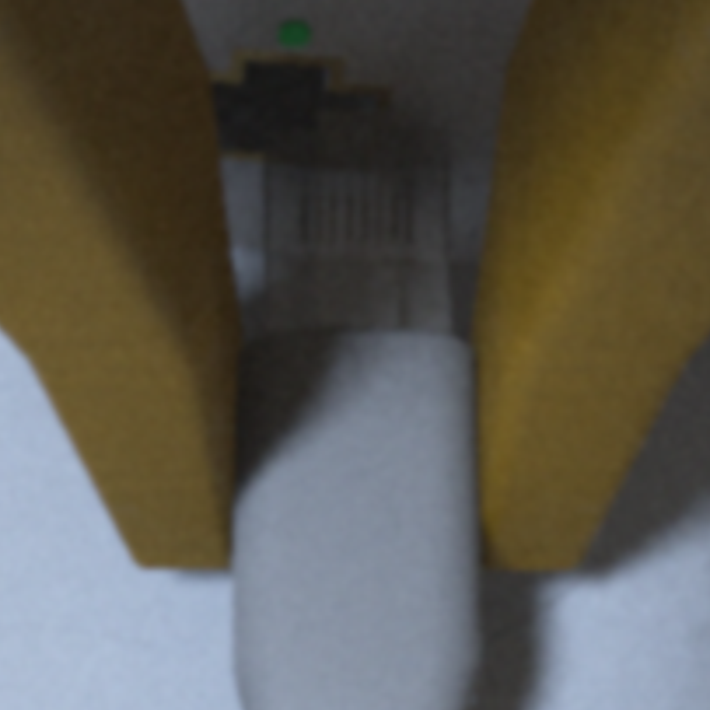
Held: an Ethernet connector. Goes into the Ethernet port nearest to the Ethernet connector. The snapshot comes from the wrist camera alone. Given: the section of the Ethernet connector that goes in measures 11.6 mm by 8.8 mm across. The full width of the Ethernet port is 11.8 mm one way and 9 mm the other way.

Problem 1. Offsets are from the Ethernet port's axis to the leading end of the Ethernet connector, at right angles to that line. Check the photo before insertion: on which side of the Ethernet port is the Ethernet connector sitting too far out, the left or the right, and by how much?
The right, 5 mm

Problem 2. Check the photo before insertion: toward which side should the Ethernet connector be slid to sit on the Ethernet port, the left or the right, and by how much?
The left, 5 mm

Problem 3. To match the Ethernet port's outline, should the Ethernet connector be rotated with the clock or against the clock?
with

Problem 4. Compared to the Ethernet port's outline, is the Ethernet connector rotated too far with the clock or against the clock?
against

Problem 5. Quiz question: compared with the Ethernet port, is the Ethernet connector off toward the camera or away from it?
Away from it

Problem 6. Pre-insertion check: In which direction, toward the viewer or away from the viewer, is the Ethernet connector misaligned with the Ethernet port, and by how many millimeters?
Away from the viewer, 3 mm

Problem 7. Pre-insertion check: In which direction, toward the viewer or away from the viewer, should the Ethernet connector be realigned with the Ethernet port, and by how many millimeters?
Toward the viewer, 3 mm

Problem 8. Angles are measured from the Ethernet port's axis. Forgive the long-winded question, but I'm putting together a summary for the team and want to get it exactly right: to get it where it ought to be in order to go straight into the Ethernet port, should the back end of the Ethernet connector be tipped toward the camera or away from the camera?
Toward

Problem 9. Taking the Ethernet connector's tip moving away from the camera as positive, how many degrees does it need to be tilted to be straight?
2°

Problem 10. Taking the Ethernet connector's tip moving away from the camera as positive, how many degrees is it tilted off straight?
-2°
